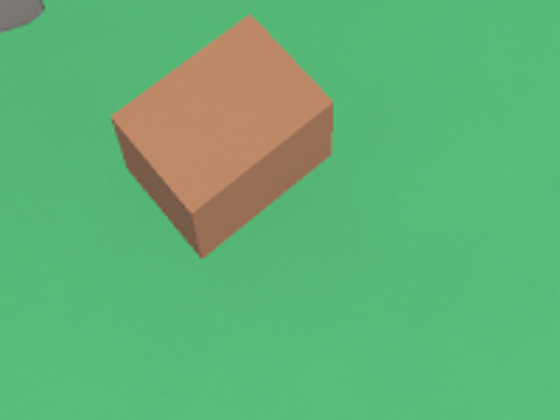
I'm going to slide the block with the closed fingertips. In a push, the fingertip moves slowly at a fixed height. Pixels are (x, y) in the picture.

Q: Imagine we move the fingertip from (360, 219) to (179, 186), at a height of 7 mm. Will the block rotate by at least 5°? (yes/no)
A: yes
